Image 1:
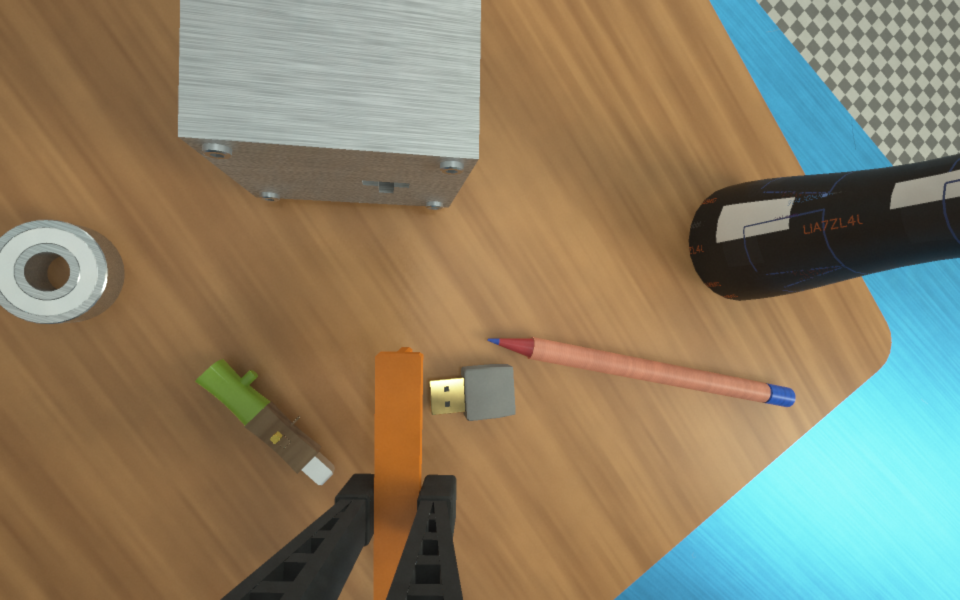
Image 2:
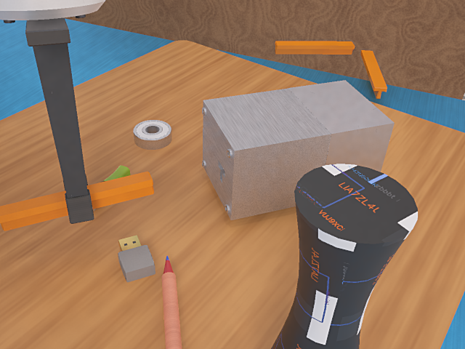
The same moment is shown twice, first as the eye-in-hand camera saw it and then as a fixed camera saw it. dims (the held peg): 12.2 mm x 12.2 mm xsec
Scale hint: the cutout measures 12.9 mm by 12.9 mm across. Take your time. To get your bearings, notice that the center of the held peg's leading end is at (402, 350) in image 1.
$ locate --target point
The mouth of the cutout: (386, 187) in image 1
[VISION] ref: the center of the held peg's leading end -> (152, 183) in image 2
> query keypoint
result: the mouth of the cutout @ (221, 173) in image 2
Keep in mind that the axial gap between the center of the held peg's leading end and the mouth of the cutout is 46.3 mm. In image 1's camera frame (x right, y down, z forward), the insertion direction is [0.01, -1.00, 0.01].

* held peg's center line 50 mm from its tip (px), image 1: (400, 524)
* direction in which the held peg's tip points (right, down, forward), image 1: [0.02, -1.00, -0.06]
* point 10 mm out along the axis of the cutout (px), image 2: (206, 176)
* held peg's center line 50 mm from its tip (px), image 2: (68, 204)
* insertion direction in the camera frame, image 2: [0.94, -0.18, 0.29]
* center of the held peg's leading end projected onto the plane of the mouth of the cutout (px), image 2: (224, 170)
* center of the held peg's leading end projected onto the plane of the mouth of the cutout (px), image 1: (404, 183)
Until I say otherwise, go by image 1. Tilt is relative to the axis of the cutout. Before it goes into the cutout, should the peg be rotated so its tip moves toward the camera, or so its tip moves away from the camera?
It should be rotated so its tip moves away from the camera.
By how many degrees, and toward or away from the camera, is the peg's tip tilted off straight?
4 degrees, toward the camera.
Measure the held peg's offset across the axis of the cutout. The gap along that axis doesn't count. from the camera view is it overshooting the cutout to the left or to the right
to the right
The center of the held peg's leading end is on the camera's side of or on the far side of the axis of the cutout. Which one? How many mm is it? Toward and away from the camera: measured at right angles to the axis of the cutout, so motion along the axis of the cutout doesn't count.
camera's side, 6.2 mm
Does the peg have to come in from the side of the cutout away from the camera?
No
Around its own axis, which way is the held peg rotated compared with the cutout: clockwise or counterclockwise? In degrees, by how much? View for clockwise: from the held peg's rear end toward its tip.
counterclockwise, 12 degrees
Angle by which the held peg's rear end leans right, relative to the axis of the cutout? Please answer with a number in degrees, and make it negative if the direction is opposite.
0
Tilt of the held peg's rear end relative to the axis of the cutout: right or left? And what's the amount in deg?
0 degrees
